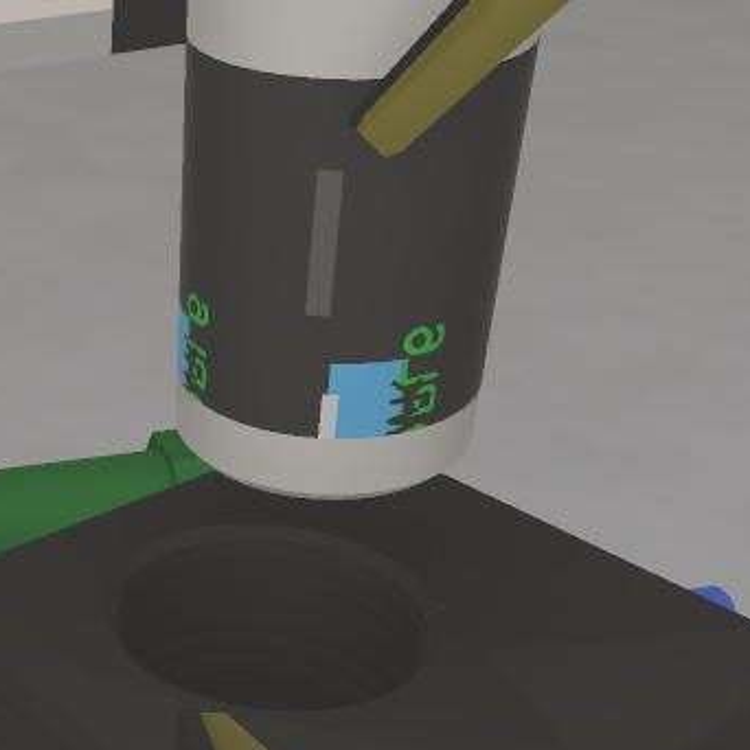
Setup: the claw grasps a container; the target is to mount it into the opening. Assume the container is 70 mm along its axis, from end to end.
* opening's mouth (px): [270, 608]
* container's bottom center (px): [320, 431]
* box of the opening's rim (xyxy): [112, 529, 432, 703]
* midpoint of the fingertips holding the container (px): [301, 82]
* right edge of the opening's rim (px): [432, 627]
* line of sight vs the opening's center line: 57°
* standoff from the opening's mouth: 21 mm
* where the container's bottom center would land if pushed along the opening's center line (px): [304, 553]
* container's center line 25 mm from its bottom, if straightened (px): [343, 265]

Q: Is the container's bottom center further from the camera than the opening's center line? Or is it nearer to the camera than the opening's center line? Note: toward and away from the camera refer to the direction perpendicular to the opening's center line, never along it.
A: further

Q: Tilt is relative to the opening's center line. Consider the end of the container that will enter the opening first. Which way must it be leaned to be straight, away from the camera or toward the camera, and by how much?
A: Toward the camera, 3°

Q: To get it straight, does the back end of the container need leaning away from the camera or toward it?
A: Away from the camera

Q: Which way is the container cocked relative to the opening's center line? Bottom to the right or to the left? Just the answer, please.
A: right

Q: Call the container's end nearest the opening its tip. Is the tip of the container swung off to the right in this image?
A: Yes.
